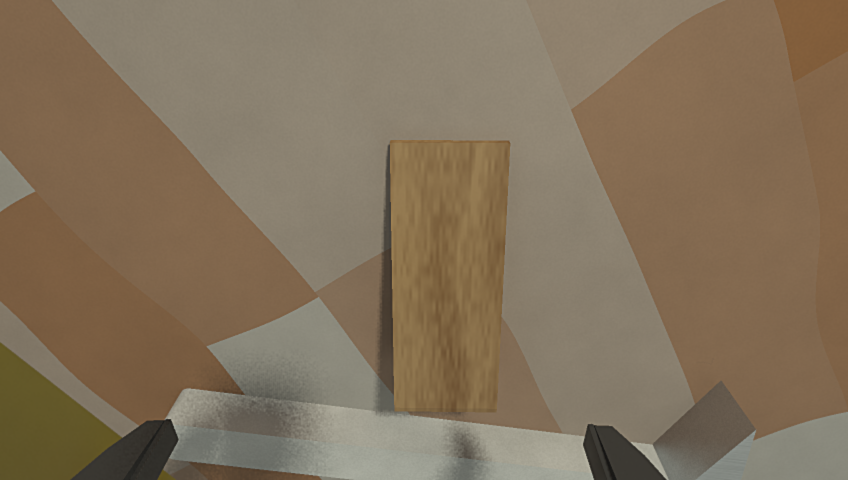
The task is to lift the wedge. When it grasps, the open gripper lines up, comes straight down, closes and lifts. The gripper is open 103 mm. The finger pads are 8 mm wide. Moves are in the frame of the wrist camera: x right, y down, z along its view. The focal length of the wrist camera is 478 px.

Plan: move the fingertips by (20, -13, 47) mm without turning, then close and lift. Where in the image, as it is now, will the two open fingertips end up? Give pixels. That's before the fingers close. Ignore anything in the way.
(302, 340) and (596, 342)

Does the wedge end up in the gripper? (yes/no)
no
